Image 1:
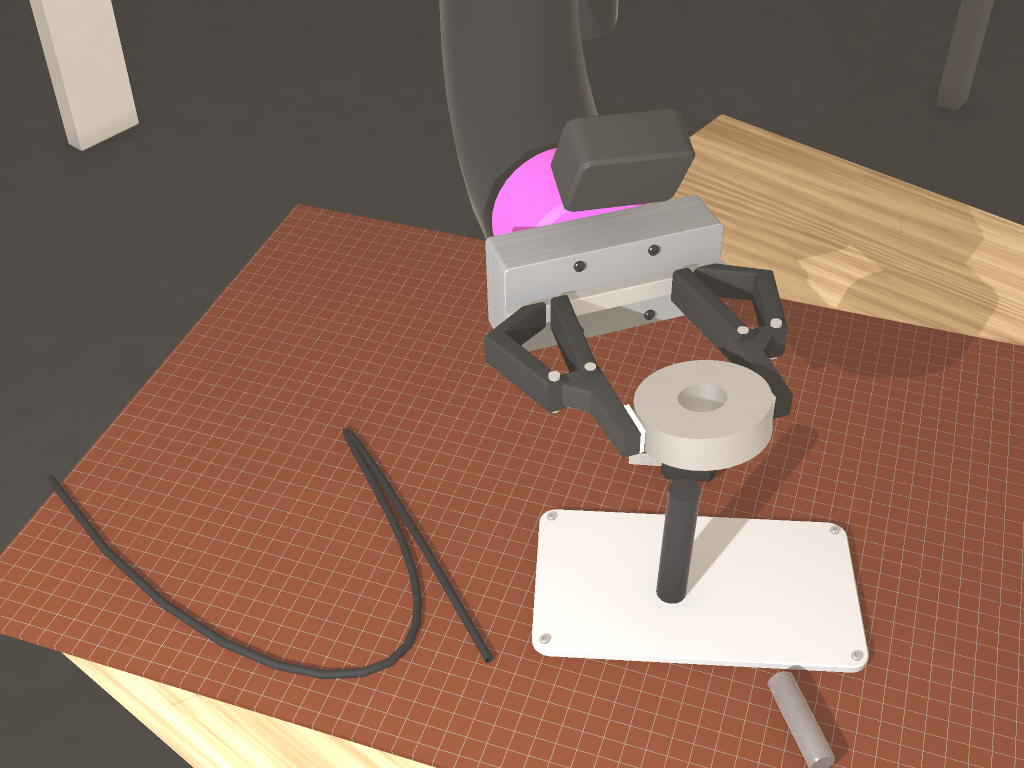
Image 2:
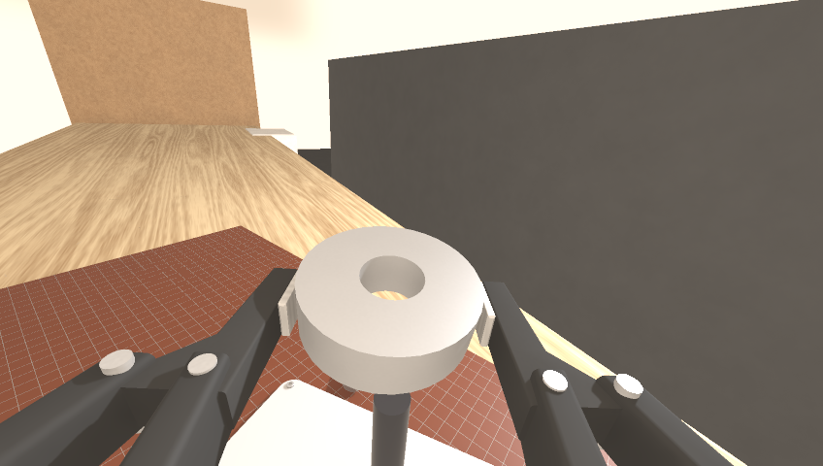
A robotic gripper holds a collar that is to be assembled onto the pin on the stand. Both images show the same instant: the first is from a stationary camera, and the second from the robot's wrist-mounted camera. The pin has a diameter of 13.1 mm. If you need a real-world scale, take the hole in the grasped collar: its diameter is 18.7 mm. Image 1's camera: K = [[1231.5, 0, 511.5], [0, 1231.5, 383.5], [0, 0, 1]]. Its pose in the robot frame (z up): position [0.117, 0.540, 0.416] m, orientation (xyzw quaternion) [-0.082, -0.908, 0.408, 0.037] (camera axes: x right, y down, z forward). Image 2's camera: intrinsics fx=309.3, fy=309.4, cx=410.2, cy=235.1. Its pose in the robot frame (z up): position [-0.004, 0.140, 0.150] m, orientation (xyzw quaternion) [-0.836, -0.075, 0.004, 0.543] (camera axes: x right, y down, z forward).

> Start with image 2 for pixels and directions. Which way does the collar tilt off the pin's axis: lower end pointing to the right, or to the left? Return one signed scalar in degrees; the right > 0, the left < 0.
-3.7

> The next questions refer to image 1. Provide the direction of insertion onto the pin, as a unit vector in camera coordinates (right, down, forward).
[0.00, 0.75, 0.66]

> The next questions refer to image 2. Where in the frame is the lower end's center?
[387, 312]

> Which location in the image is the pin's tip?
[392, 397]

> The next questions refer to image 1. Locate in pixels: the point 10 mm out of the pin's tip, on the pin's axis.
[687, 472]

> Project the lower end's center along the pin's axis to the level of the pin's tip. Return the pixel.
[694, 491]

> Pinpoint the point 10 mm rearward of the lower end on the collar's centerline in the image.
[702, 408]

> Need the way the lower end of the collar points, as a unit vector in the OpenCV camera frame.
[0.11, 0.82, 0.56]

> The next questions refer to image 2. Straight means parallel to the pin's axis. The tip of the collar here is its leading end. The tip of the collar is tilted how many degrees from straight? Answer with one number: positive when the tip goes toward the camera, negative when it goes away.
-9.2°

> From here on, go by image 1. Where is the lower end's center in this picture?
[703, 429]

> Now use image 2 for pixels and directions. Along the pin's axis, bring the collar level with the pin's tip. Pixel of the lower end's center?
[383, 391]

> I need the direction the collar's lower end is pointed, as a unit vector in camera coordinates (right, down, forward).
[-0.14, 0.83, 0.55]

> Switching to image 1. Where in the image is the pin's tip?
[684, 490]

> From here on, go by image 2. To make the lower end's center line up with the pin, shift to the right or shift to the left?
Right

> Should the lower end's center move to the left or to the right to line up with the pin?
Right

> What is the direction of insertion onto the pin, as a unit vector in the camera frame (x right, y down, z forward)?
[-0.07, 0.91, 0.41]
